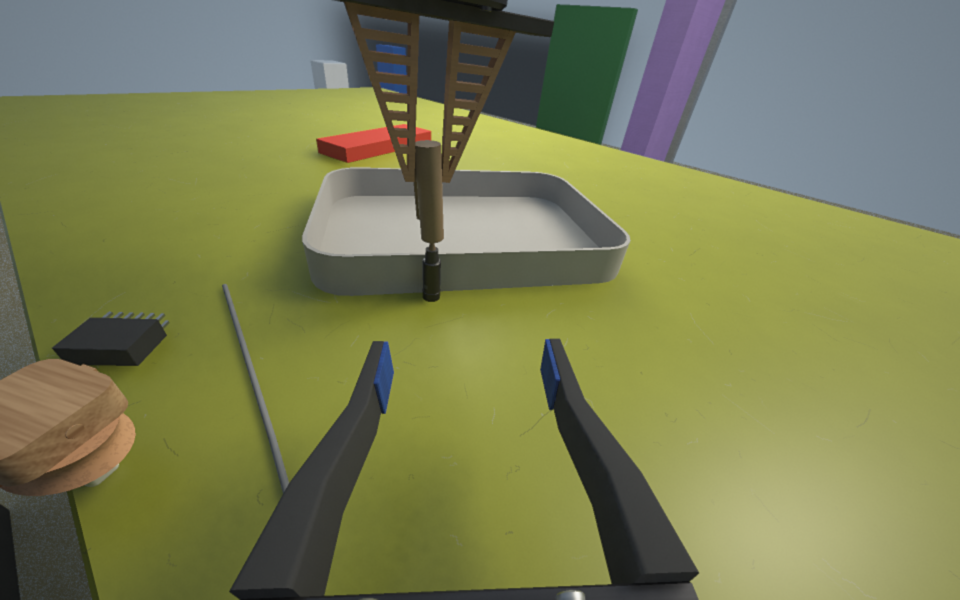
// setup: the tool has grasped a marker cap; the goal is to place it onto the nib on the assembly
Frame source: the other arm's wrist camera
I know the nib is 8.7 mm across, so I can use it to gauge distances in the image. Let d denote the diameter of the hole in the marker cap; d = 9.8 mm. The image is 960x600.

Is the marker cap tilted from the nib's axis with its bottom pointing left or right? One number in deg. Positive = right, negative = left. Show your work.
Bottom at (432, 238)
50 mm back along its center line: (427, 149)
If it were straight, that would be at (433, 149)
The difference has a component of 6.0 px left
At about 1.99 px/mm, that's 6.0 / 1.99 = 3.0 mm
Its back end leans asin(3.0 / 50) = 3° that way, so its bottom points right
Answer: 3

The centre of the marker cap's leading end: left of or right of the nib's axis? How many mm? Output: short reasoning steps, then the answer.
Bottom at (432, 238), nib at (432, 241)
Gap along the axis ≈ 2.3 mm
Pushed straight on, it lands at (432, 241)
Its miss has a component of 0.5 px right
Scale that way ≈ 1.69 px/mm
Offset = 0.5 / 1.69 = 0.3 mm
Answer: 0.3 mm right
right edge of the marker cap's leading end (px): (444, 238)
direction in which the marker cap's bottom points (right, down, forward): [-0.03, 0.79, 0.61]
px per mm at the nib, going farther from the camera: 0.8
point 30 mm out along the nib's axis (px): (432, 192)
